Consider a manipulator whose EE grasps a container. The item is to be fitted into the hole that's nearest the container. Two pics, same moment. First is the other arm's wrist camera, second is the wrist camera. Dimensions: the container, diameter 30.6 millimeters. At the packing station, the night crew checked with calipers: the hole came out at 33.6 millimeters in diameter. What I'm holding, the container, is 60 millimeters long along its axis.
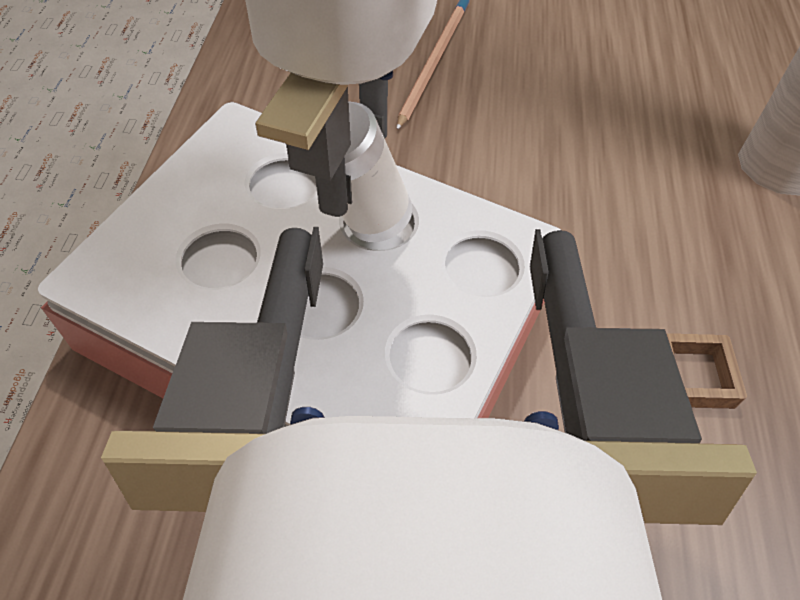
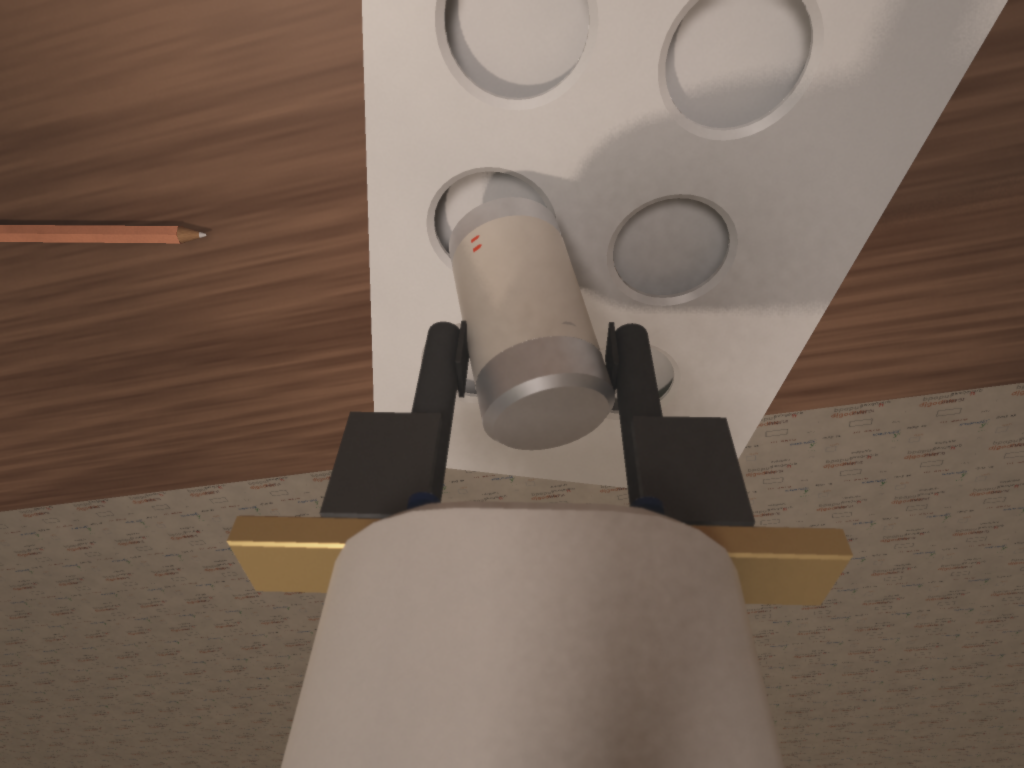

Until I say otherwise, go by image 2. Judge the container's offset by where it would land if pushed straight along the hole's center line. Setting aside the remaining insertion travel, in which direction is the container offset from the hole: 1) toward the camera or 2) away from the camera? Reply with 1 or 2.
1
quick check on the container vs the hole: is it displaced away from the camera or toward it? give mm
toward the camera, 2.6 mm
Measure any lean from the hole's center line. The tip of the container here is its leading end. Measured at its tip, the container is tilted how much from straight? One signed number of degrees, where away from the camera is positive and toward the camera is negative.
-11°
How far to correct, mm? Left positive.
3.4 mm
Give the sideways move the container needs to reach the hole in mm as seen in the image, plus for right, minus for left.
-3.4 mm
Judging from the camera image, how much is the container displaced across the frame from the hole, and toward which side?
3.4 mm toward the right
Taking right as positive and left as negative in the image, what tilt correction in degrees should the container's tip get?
14°
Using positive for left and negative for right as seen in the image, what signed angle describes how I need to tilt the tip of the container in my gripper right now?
-14°
